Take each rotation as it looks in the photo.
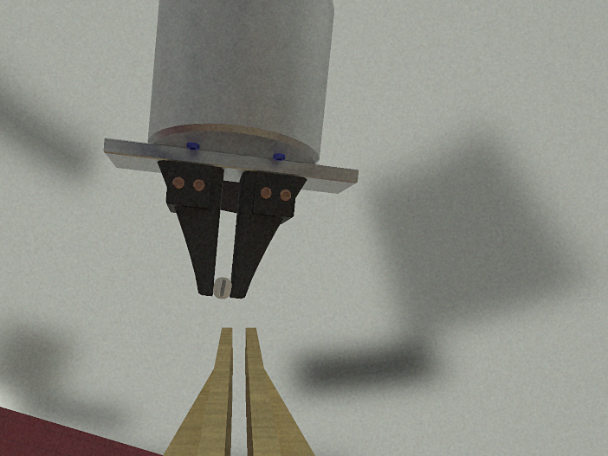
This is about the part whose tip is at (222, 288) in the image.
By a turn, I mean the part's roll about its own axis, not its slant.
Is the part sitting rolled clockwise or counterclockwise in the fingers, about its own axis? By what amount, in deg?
clockwise, 5°
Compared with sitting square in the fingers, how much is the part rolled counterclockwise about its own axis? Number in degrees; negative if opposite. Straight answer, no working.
-5
